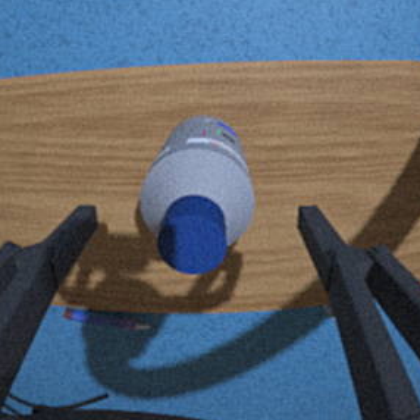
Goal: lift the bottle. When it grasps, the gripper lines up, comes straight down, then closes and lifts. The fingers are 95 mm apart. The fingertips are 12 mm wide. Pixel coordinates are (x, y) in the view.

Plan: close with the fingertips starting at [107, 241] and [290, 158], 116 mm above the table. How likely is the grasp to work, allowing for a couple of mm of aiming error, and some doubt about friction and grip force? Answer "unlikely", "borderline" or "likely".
borderline
